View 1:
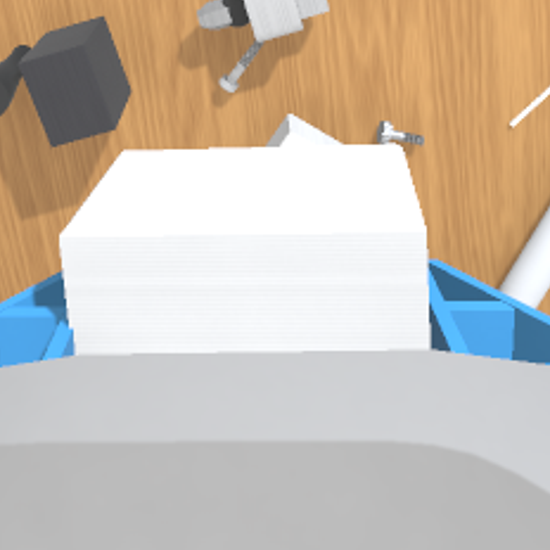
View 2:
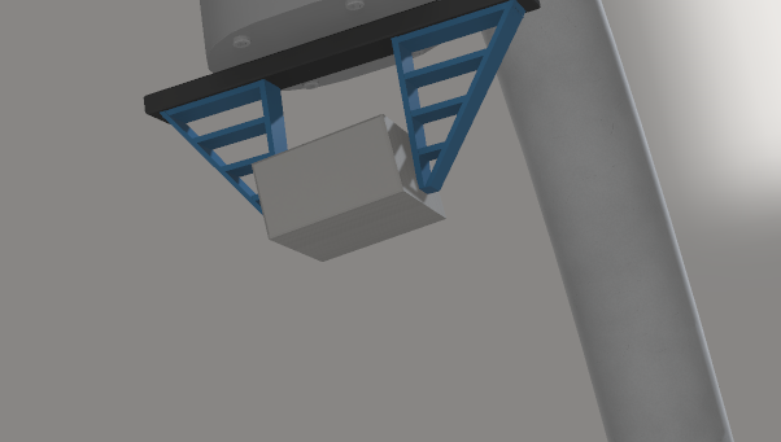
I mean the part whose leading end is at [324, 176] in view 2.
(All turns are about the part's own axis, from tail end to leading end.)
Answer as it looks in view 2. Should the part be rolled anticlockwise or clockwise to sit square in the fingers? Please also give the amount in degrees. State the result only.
clockwise, 6 deg
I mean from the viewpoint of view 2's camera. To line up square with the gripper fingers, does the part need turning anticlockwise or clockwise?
clockwise
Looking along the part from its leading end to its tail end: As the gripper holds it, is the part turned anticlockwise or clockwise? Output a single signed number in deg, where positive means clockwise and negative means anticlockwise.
-6
